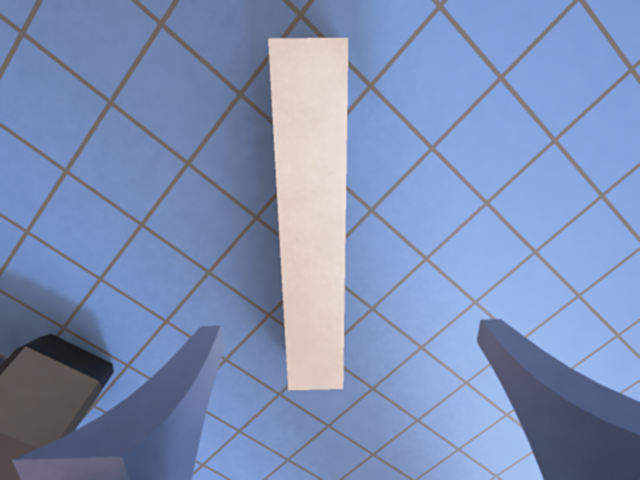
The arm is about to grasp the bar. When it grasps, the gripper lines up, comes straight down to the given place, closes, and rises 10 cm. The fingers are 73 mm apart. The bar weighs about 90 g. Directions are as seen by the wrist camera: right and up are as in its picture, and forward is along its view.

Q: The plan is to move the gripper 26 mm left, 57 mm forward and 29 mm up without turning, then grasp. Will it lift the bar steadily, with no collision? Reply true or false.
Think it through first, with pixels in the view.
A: Open fingertips: [195, 236] and [363, 232]
Their height above the table: 13 mm
Way in: clear.
The fingers overlap it by 12 mm from their tips.
Width at the pads: 26 mm
Once gripped, the pads press on it head-on.
Weight: about 90 g
Center of mass: [312, 235], 1 mm horizontally from the middle of where it's gripped
The pads can hold that.
Answer: true

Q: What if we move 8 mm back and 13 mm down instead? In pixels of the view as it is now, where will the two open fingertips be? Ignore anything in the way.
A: [216, 394] and [493, 387]

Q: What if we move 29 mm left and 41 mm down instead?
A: [120, 479] and [377, 471]

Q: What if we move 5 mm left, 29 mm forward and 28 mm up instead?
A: [230, 238] and [431, 234]

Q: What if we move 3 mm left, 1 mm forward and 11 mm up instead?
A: [212, 295] and [465, 290]
